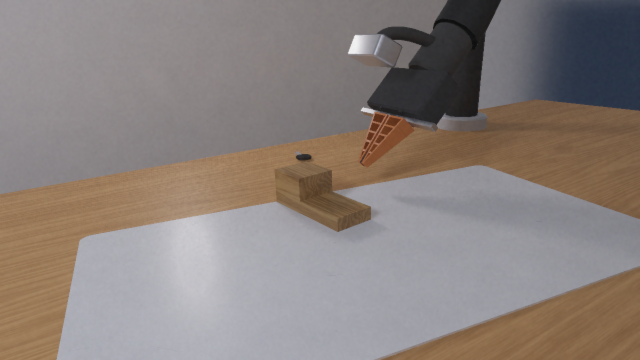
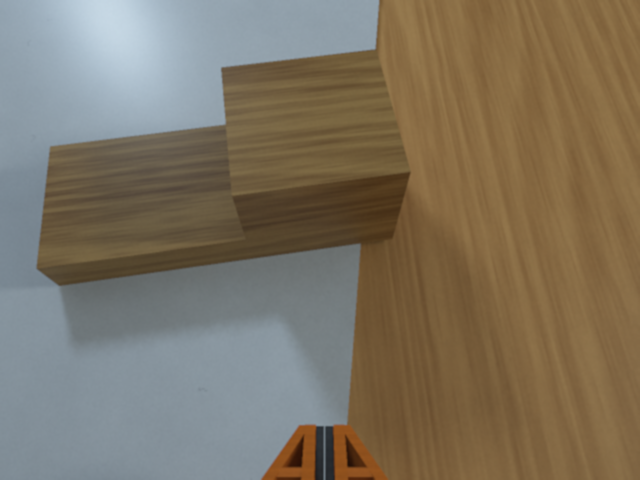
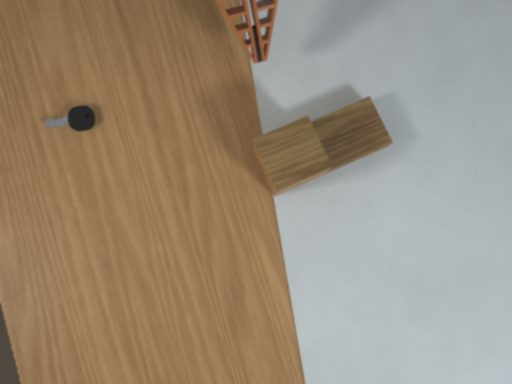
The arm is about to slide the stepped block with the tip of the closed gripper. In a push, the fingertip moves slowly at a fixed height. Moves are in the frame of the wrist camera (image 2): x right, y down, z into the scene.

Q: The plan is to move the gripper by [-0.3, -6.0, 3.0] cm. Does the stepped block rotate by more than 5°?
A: Yes.

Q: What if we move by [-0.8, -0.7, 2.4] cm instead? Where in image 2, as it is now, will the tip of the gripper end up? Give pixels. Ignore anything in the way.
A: [290, 376]

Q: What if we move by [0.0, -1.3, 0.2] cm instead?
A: [324, 373]

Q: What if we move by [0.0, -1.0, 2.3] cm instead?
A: [323, 365]

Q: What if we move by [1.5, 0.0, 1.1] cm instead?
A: [391, 423]
